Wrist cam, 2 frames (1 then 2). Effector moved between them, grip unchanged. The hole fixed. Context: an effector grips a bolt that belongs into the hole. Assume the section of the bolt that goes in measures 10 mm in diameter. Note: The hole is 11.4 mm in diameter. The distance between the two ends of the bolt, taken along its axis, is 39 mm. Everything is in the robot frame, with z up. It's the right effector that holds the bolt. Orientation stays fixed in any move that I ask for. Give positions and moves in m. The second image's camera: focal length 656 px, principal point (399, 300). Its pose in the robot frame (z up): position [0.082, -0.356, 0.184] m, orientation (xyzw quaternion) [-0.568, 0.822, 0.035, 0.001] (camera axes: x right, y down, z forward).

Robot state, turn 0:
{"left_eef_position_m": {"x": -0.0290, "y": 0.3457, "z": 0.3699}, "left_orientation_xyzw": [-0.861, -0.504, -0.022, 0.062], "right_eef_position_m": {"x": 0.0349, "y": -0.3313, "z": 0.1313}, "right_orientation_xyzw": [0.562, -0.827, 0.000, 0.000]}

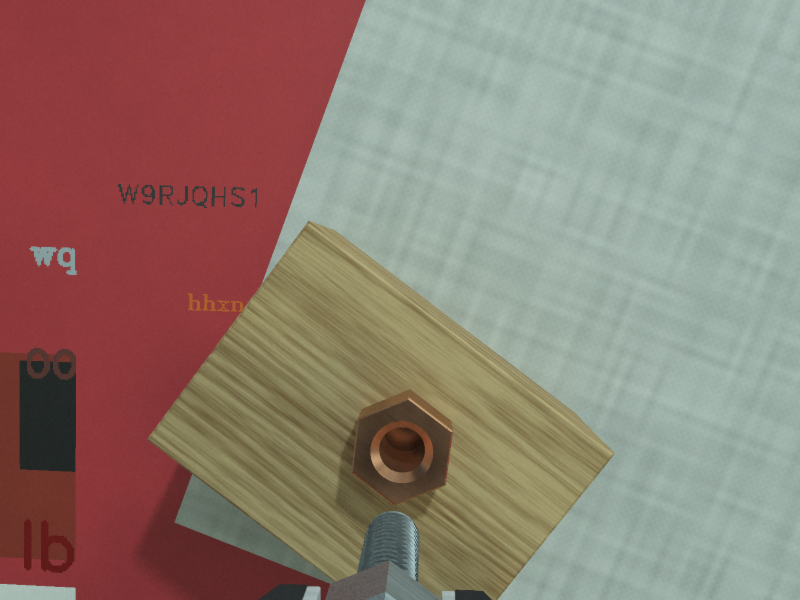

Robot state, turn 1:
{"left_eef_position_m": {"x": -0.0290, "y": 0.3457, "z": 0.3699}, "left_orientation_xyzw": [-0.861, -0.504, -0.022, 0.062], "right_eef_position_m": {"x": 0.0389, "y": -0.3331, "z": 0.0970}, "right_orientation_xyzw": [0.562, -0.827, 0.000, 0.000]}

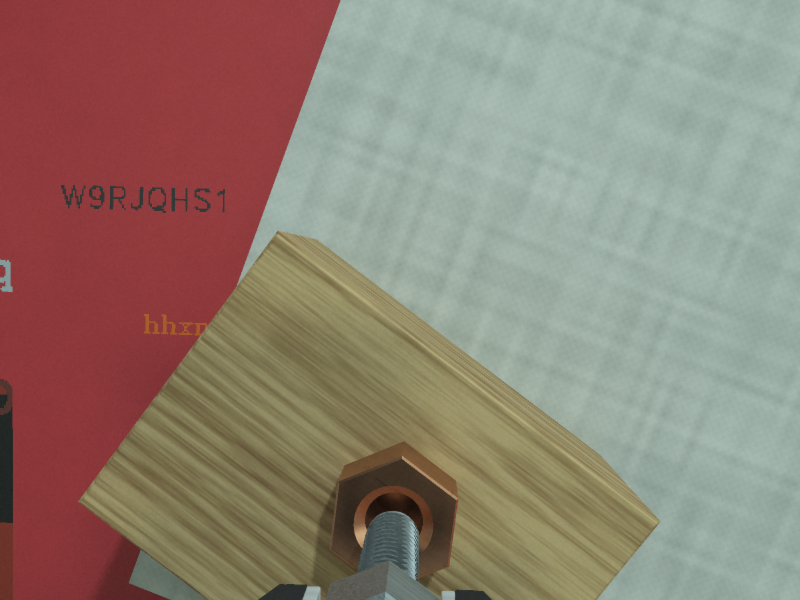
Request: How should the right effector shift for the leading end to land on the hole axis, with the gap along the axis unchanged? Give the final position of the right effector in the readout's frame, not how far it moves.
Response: {"x": 0.0386, "y": -0.3328, "z": 0.0970}

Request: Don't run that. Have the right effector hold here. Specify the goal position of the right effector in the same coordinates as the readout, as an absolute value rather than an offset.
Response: {"x": 0.0389, "y": -0.3331, "z": 0.0970}

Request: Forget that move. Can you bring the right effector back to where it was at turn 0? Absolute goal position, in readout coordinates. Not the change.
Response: {"x": 0.0349, "y": -0.3313, "z": 0.1313}
